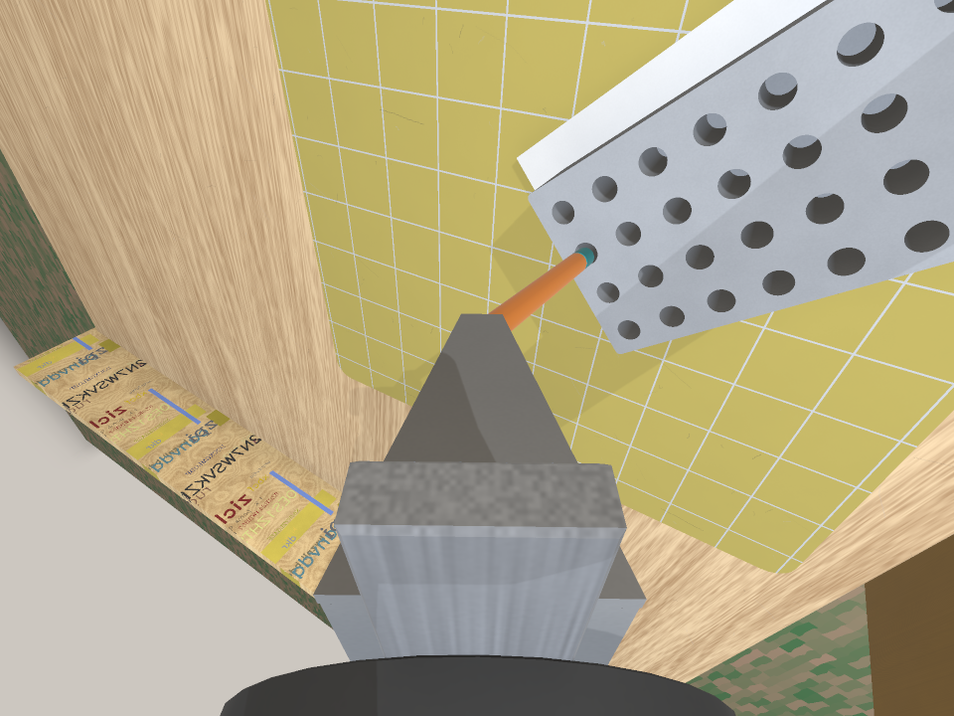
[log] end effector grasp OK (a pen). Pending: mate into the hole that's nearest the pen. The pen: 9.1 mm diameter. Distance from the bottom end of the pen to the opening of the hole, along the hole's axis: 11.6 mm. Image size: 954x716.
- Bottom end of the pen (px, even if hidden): (585, 256)
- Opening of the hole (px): (586, 253)
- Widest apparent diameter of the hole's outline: 23 px
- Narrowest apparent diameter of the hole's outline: 21 px
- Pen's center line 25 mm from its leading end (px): (567, 270)
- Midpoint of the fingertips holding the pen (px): (481, 336)
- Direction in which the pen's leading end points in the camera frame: [0.48, -0.40, 0.78]
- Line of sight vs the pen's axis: 21°
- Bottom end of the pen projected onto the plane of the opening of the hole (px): (593, 247)
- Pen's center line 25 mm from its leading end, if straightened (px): (565, 279)
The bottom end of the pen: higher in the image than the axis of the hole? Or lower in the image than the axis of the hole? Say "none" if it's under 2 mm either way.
Higher
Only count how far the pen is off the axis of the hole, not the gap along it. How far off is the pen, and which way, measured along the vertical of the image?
4 mm toward the top
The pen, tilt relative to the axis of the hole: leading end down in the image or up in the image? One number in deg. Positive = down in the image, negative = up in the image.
+10
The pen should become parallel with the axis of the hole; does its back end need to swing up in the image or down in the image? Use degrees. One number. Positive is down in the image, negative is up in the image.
+10
